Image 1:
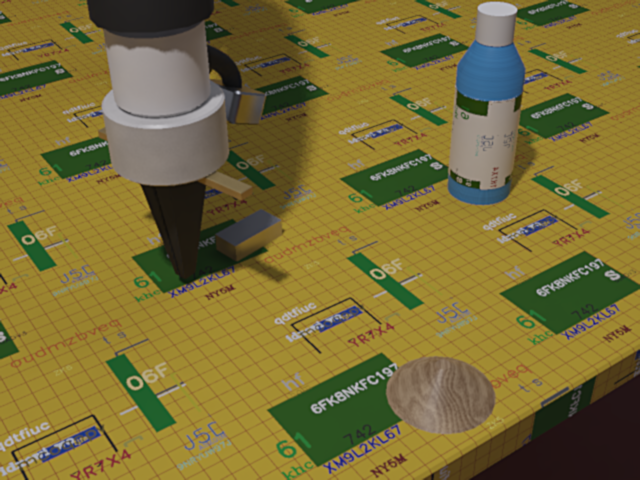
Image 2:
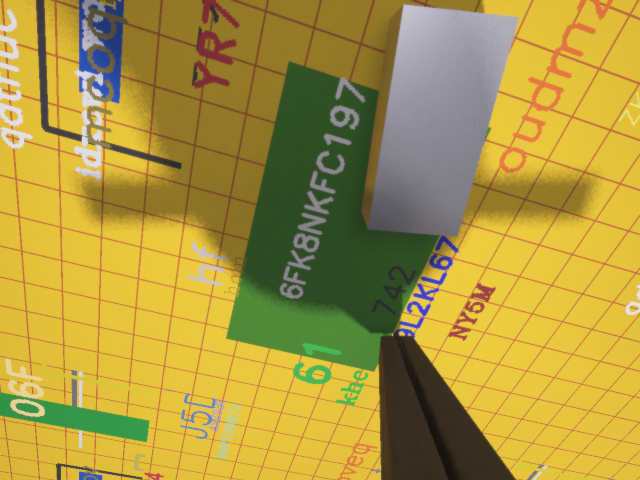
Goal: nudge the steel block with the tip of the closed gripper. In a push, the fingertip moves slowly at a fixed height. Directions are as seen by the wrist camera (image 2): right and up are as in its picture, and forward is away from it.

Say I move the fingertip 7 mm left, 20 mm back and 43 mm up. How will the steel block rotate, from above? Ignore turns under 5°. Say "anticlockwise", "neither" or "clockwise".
clockwise

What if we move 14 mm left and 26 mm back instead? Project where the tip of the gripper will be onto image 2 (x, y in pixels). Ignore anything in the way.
(360, 381)
